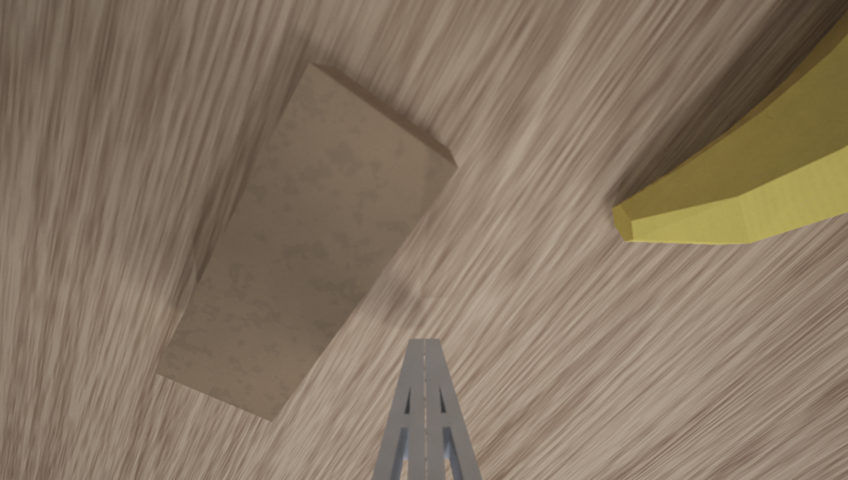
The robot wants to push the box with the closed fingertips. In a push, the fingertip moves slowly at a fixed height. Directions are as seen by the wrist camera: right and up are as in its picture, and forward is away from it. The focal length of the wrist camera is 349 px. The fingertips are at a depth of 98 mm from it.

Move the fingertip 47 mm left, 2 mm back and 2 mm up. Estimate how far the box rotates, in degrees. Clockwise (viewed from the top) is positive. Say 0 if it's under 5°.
24
